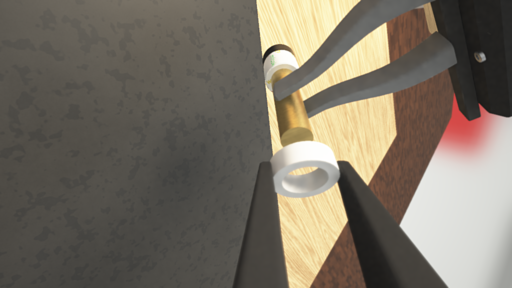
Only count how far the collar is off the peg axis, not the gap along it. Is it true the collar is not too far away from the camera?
No

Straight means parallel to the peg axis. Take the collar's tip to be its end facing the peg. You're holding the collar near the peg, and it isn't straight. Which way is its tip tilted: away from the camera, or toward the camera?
toward

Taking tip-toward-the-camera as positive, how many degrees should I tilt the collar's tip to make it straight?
-5 degrees
